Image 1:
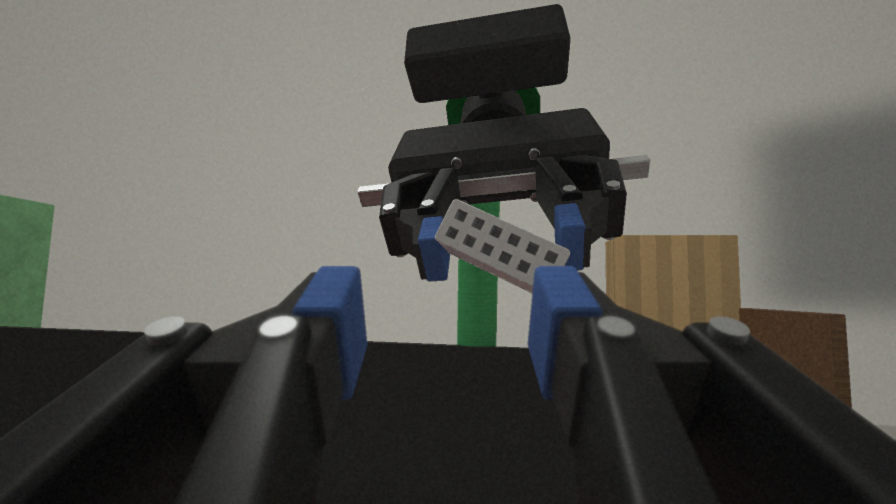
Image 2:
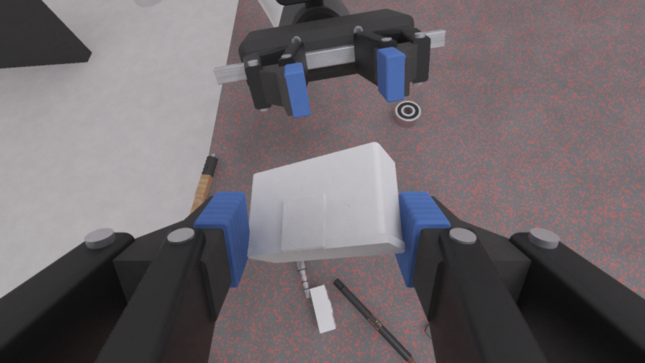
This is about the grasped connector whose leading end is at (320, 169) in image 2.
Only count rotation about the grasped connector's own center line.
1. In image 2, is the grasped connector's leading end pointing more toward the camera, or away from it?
away
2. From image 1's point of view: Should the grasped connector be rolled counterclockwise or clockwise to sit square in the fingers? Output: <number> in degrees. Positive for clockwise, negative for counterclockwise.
-30
